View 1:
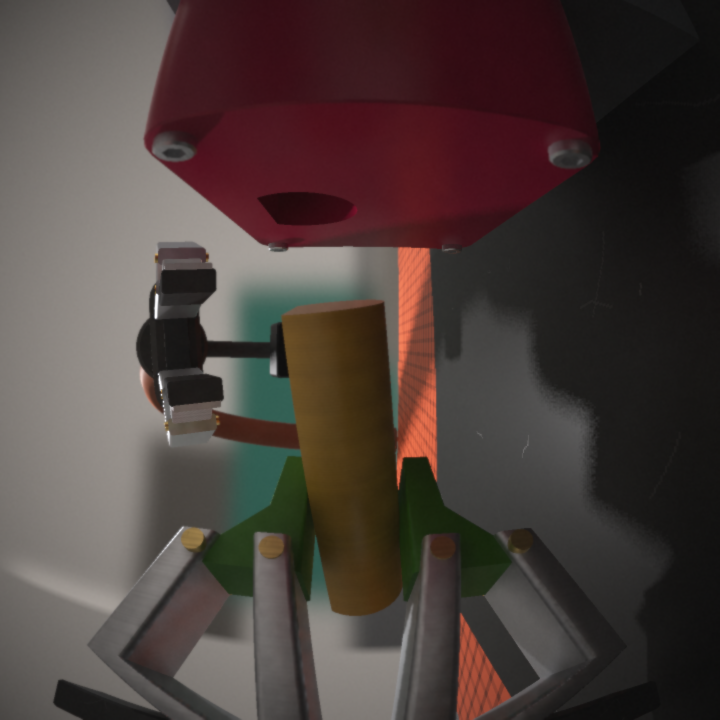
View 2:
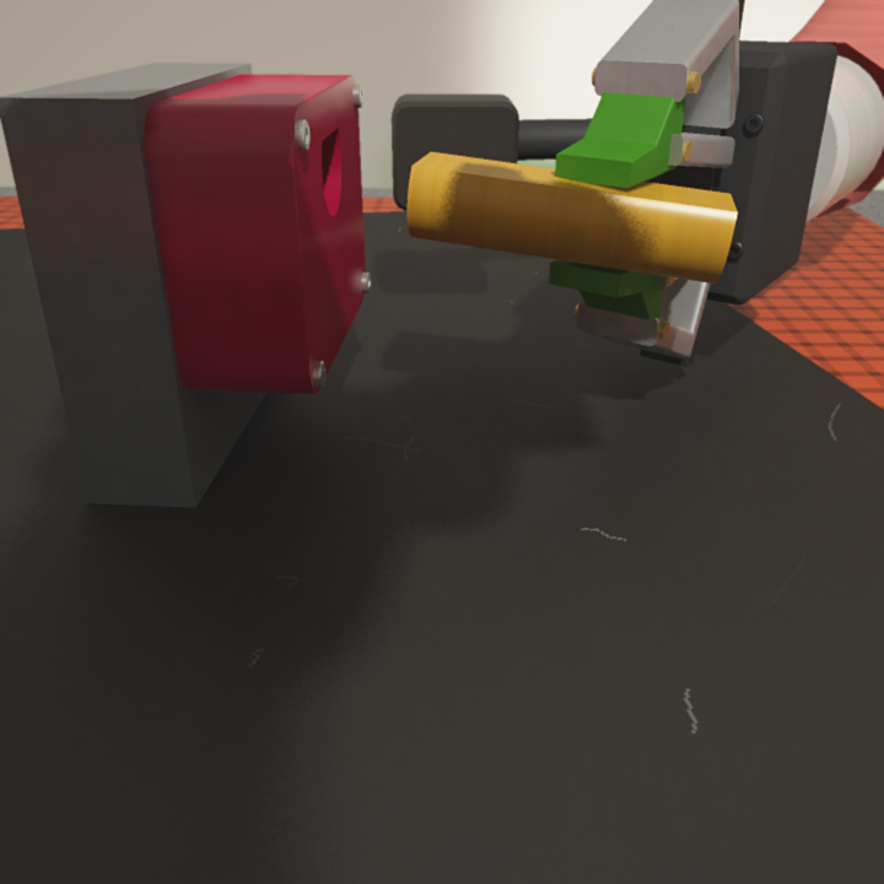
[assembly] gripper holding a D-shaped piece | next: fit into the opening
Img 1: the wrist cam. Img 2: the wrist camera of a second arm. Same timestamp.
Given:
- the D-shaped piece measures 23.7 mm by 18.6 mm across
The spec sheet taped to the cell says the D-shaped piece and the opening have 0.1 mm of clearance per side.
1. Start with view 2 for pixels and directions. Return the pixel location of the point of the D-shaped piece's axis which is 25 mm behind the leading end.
(522, 202)
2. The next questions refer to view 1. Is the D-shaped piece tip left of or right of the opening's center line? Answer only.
right
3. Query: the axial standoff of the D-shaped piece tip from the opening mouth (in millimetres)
20.4
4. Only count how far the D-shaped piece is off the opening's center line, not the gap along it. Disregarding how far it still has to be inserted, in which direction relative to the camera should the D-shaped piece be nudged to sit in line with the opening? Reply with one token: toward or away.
away
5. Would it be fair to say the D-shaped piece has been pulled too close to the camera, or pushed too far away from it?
pulled
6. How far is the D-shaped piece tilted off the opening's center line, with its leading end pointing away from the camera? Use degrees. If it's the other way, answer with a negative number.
-7
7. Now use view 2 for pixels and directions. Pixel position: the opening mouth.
(332, 164)
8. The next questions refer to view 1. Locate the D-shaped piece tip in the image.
(324, 306)
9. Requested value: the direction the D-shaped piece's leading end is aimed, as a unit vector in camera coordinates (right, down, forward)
[-0.09, -0.97, -0.22]
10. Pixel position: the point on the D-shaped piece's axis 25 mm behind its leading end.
(337, 425)
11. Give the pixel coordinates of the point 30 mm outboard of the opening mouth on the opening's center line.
(298, 354)
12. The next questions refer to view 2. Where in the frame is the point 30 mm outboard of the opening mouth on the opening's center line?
(459, 165)
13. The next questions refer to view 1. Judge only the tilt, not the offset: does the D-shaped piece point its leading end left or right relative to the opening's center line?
left
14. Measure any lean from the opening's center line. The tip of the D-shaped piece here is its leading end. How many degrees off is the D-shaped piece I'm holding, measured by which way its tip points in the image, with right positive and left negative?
-7°
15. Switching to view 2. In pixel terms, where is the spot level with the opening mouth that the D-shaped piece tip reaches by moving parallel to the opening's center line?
(335, 186)
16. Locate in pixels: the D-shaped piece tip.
(419, 187)
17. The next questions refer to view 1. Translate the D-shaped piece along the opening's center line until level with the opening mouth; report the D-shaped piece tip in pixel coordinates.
(325, 206)
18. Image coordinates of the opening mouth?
(300, 211)
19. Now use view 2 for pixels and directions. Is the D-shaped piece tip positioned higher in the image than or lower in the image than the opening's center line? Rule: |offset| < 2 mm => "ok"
lower
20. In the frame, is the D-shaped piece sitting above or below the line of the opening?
Below
